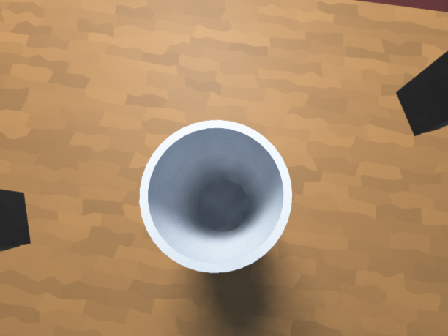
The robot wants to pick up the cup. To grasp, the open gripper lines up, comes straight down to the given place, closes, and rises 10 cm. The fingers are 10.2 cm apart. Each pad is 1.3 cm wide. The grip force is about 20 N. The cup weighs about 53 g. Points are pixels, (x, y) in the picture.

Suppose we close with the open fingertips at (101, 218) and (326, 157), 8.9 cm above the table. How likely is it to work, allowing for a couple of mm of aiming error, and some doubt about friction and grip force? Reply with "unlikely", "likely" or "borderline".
likely
